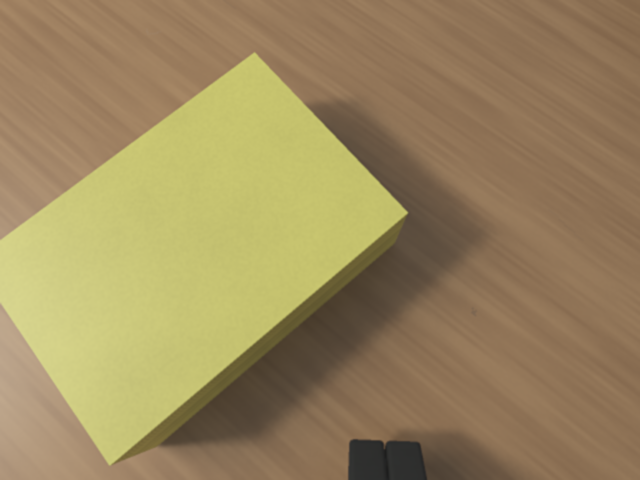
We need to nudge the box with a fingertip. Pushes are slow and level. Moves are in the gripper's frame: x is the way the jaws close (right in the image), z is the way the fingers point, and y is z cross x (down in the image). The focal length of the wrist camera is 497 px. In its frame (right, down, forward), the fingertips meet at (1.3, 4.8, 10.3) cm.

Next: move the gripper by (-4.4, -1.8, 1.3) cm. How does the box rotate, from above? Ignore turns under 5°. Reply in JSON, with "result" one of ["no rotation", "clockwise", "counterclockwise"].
{"result": "clockwise"}

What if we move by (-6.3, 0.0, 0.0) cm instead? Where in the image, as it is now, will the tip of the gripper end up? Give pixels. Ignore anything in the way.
(87, 458)
